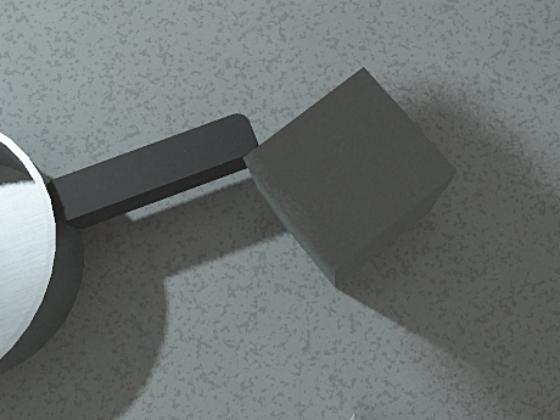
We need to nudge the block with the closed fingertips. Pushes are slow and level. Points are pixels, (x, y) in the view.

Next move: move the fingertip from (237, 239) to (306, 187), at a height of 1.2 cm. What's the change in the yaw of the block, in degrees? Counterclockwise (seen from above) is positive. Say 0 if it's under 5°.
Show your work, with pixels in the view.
In the view, it goes mostly right.
The center of mass is at (348, 188). Projected to the push's height, it's at (347, 199).
The push's line passes above the center of mass.
Pushing right, above the center of mass, turns it clockwise.
Answer: -25
